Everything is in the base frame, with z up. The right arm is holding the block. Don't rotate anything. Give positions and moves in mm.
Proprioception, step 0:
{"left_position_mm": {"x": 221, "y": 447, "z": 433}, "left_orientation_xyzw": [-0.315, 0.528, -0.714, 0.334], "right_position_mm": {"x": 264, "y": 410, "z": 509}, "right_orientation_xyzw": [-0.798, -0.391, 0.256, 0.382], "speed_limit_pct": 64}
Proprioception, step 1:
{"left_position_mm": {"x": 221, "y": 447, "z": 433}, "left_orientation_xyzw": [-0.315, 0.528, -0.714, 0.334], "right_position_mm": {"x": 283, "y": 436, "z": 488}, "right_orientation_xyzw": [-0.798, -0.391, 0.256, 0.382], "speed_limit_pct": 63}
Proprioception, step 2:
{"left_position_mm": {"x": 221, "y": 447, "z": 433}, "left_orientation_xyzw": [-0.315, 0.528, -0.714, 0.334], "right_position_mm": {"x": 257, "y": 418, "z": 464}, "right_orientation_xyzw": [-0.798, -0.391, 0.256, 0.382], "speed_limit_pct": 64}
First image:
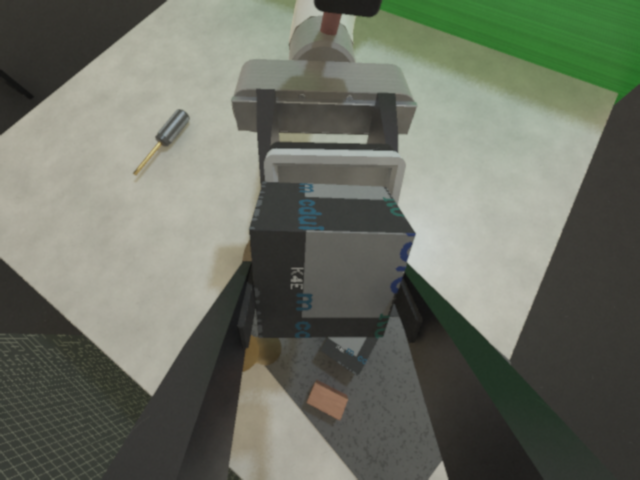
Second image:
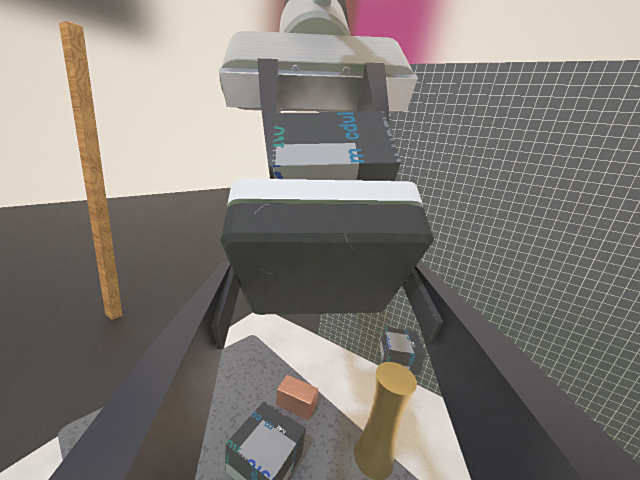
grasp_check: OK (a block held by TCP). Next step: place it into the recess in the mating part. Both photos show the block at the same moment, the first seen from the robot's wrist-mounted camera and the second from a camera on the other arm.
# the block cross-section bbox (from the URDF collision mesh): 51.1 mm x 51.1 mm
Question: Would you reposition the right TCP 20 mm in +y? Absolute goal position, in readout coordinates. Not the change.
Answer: {"x": 257, "y": 438, "z": 464}
